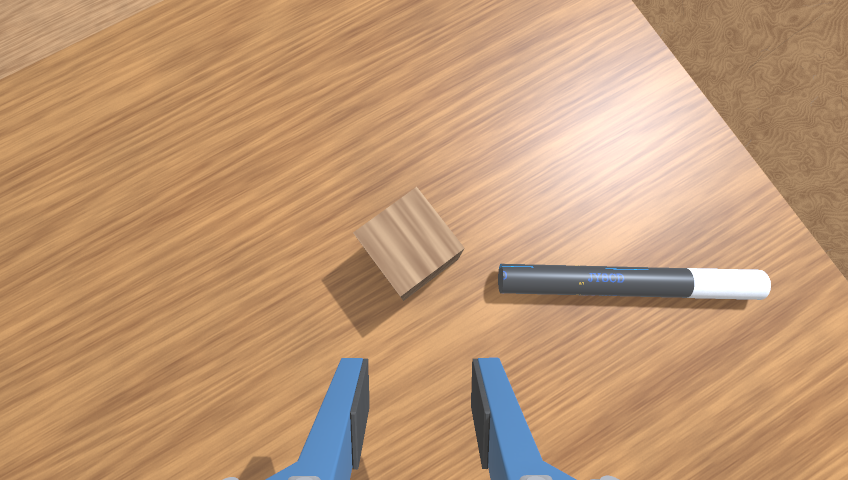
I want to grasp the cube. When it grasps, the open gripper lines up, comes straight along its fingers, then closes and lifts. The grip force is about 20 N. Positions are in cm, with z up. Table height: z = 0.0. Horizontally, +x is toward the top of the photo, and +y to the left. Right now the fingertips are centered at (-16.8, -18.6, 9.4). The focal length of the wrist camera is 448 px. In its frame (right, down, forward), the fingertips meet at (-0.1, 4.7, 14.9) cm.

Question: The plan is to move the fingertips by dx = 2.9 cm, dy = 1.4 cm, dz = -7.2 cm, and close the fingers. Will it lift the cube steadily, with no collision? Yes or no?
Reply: No
